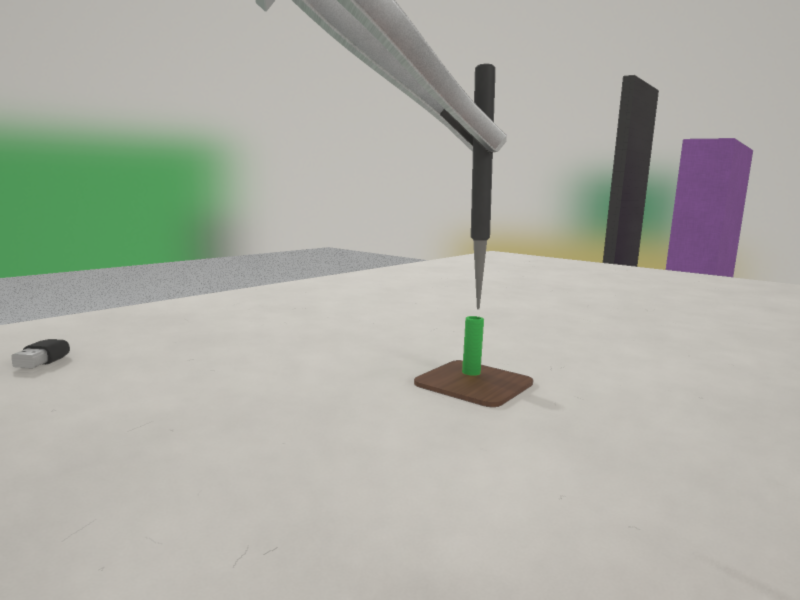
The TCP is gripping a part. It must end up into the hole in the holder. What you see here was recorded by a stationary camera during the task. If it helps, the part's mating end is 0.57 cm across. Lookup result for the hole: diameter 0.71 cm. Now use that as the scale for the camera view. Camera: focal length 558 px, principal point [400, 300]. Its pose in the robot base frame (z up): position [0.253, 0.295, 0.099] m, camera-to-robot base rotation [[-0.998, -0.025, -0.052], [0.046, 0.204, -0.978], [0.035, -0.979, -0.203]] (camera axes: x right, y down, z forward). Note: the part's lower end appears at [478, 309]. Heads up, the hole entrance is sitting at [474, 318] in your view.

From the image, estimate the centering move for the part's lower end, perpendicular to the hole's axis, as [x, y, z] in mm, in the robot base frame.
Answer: [-15.2, -84.7, 0.0]
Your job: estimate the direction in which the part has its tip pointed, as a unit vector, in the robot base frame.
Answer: [-0.04, 0.00, -1.00]
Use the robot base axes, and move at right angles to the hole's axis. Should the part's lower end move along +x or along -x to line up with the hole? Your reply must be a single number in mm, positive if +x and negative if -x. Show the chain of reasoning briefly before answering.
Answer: Move right ≈ -1.3 mm, along [-0.98, 0.19, 0.00]
Move to the far side ≈ 86.0 mm, along [-0.19, -0.98, 0.00]
x: -1.3 × -0.98 + 86.0 × -0.19 = -15.1 mm
Answer: -15.1
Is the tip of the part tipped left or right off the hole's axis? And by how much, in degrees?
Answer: 2° right
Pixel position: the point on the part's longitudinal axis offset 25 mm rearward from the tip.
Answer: [479, 249]
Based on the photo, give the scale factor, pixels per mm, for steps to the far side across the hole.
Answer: 0.4
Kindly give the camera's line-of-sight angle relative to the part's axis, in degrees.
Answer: 77
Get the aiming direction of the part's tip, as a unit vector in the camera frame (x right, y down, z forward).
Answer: [0.00, 0.98, 0.21]
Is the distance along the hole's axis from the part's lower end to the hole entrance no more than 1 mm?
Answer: No
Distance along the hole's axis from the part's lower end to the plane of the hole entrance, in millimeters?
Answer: 23.9 mm
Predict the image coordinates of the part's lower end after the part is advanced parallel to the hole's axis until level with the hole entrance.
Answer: [474, 364]
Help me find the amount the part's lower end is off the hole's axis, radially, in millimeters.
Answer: 86.0
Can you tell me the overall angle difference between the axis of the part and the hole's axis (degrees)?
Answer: 2
